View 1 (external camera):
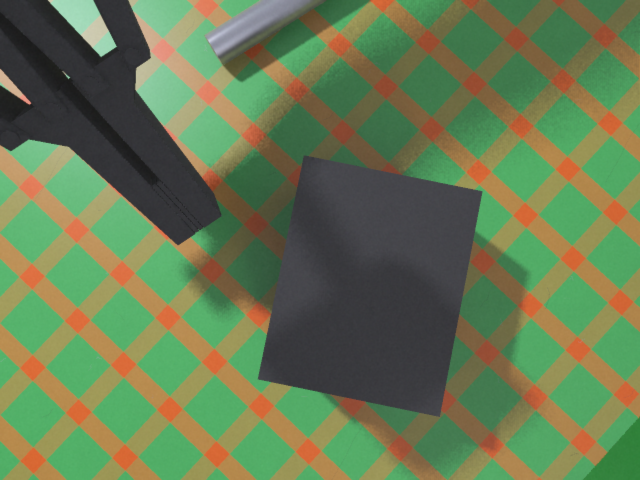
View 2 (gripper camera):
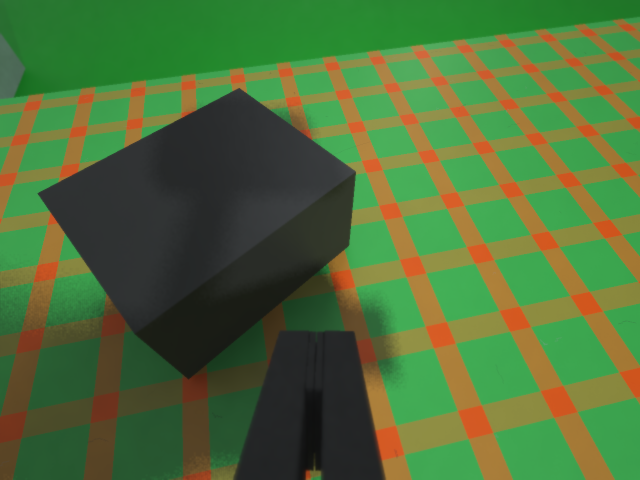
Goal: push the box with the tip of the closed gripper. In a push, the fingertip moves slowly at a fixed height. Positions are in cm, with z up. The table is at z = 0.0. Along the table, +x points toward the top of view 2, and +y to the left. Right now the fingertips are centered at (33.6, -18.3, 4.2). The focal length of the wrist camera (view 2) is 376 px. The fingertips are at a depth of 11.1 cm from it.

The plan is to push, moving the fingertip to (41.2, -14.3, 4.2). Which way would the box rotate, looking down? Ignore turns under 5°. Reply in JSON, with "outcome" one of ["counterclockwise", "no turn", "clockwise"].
{"outcome": "counterclockwise"}

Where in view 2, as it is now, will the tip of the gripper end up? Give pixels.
(221, 178)

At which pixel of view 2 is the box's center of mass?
(215, 223)

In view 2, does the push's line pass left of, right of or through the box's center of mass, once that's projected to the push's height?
Right of it
